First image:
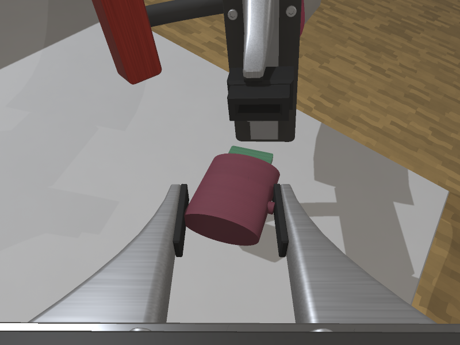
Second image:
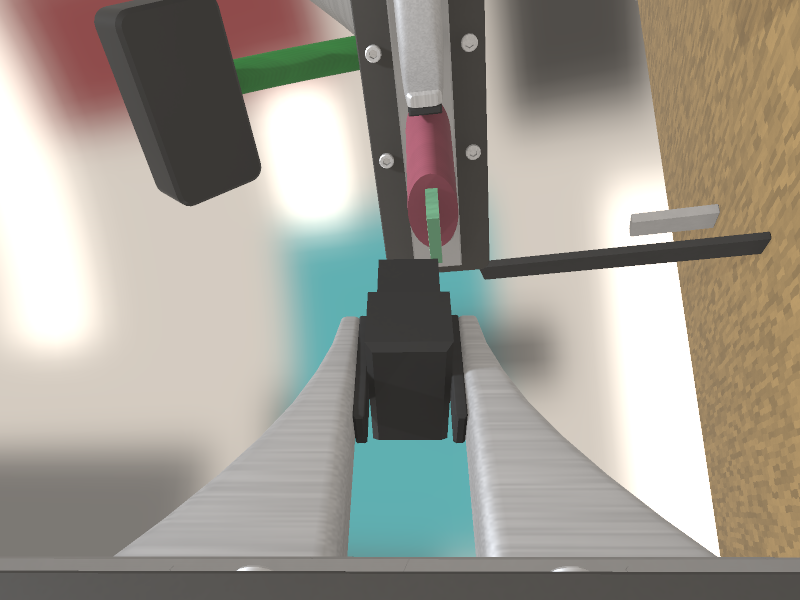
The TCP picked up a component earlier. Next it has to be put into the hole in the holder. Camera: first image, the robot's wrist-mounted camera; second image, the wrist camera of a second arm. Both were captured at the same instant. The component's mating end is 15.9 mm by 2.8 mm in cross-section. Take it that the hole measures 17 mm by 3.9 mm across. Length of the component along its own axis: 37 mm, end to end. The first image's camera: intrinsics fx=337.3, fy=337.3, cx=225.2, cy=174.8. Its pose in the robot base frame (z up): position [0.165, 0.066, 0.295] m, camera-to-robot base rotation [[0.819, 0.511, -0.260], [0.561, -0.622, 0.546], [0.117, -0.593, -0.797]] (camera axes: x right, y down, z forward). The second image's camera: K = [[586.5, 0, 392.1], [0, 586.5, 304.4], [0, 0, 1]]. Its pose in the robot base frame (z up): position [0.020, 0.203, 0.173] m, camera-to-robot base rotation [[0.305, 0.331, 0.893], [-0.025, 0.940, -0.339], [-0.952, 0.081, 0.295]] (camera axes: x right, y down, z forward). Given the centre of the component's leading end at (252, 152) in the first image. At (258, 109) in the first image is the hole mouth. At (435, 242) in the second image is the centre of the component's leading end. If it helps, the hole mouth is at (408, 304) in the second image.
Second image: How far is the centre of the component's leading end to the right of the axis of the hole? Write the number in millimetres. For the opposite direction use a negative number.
6.1

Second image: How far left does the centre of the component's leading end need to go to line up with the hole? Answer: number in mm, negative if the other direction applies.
6.1

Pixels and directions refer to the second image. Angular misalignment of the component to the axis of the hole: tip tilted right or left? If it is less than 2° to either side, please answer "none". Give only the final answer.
none

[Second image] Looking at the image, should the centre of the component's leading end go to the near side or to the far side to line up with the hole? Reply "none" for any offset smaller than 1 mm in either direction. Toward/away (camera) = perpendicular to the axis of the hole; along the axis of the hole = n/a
none

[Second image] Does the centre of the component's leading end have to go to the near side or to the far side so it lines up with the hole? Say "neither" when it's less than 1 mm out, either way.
neither

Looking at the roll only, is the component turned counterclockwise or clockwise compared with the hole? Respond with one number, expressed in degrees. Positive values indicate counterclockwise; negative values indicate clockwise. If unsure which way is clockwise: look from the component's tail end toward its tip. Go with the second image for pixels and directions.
-5

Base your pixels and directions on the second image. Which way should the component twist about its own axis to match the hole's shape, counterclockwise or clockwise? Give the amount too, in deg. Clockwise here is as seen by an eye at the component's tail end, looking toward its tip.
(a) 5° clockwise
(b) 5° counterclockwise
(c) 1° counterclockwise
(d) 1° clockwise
b

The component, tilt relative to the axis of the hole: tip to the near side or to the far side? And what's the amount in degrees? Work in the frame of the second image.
far side, 10°

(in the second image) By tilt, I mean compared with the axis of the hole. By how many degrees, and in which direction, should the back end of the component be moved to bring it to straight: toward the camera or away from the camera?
10°, away from the camera
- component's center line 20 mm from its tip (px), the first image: (236, 189)
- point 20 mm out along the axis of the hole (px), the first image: (253, 140)
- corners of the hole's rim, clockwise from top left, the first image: (236, 105), (279, 105), (279, 114), (237, 114)
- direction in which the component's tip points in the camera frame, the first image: [0.32, -0.66, 0.68]
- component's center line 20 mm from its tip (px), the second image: (431, 180)
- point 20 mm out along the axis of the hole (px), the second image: (408, 243)
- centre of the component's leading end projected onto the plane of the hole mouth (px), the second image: (438, 300)
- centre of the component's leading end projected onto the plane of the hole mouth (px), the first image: (256, 122)

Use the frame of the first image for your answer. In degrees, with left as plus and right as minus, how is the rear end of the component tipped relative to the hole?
+10°
